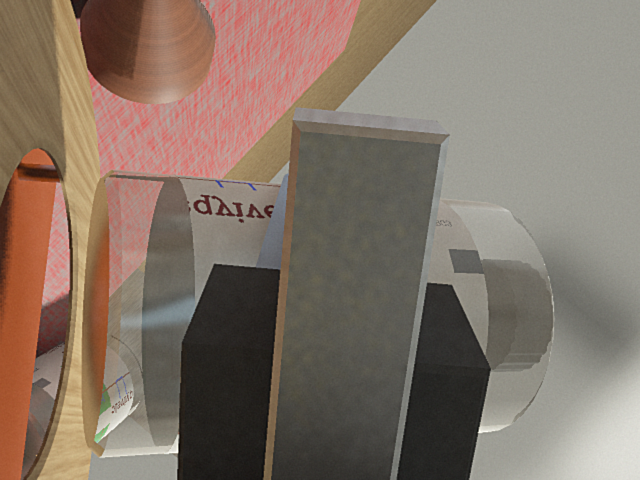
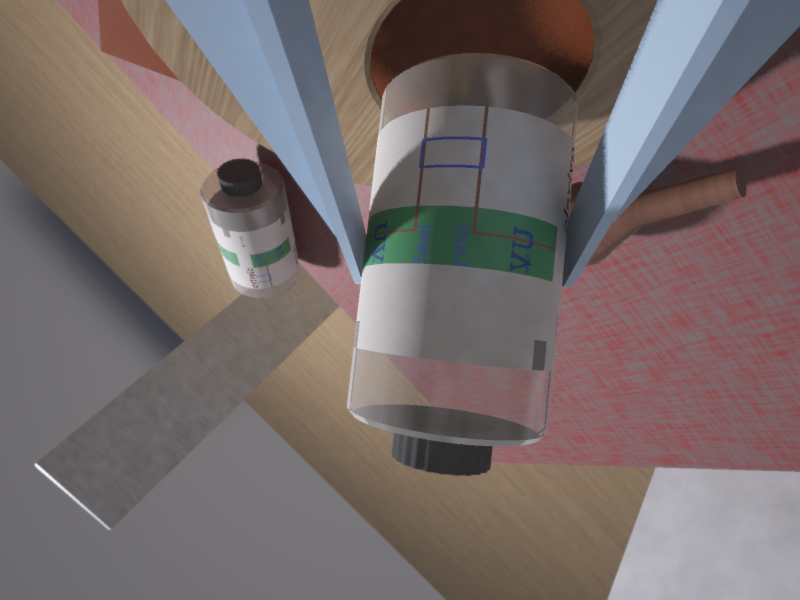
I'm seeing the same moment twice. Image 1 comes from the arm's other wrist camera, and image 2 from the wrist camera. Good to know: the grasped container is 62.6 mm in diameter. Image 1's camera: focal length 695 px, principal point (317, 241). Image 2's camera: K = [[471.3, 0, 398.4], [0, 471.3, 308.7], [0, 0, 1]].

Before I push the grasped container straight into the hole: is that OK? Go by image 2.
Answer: Not yet. Tilt the grasped container's rear end 6° right and 14° toward the camera, pivoting on its leading end. Then push it straight in.
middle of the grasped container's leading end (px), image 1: (93, 310)
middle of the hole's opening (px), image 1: (40, 314)
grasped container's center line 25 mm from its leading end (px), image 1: (204, 311)
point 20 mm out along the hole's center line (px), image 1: (135, 317)
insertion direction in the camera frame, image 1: [-0.99, -0.05, -0.13]
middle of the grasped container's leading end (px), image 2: (477, 106)
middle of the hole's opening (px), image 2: (478, 74)
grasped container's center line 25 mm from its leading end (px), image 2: (469, 181)
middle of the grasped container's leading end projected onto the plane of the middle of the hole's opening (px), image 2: (477, 80)
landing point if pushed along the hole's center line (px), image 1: (43, 308)
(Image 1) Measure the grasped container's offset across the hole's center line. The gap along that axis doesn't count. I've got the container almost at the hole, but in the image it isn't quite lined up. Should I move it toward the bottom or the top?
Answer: bottom
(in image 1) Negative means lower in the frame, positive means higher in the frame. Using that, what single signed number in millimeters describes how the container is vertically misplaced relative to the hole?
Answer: +1.3 mm
